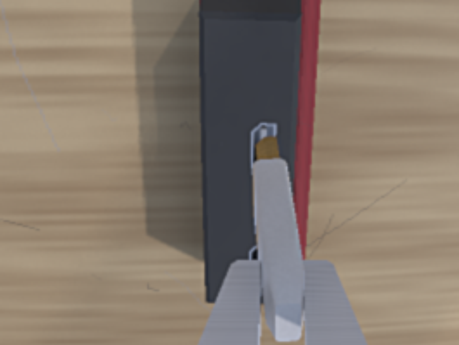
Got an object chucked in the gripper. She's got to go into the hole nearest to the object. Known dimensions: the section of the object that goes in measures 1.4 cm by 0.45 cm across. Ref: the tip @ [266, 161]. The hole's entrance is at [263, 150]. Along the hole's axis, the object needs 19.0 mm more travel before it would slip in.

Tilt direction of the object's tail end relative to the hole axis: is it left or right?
right
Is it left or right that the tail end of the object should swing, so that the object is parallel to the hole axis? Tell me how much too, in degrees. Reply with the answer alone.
5.6° left
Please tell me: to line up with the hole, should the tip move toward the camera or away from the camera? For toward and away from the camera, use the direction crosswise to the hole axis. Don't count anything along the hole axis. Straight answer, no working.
away
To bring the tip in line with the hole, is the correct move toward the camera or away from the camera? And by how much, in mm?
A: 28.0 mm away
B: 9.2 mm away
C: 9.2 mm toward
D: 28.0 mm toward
B
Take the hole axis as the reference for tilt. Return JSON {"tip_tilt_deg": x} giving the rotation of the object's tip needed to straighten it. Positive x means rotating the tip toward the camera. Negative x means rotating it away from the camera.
{"tip_tilt_deg": -4.6}
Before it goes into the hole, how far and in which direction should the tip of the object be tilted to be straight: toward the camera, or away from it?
4.6° away from the camera
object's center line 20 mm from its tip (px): [274, 221]
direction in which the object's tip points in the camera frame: [-0.10, -0.59, 0.80]
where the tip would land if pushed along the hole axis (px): [267, 118]
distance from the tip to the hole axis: 9.2 mm
